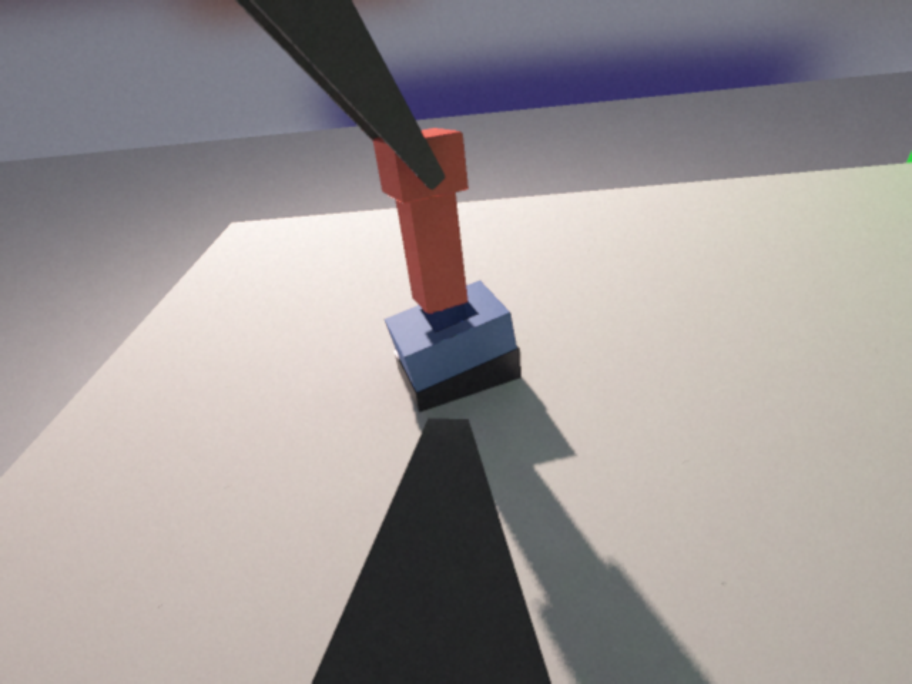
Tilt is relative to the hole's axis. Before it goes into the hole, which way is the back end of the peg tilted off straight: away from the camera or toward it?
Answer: The back end is tilted 9° away from the camera.

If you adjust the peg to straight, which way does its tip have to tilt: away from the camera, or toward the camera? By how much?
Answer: Away from the camera, 9 degrees

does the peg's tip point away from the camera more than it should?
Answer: no

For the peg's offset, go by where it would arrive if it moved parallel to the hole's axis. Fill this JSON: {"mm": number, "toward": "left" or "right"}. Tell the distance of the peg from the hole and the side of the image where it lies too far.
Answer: {"mm": 3.7, "toward": "left"}

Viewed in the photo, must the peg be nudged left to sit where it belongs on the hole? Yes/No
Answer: No

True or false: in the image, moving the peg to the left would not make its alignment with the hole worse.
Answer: False

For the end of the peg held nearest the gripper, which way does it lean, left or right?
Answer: right

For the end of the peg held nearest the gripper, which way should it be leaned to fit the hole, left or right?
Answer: left

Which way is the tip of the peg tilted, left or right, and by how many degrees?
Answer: Left, 7 degrees

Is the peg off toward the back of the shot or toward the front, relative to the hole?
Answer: Toward the front
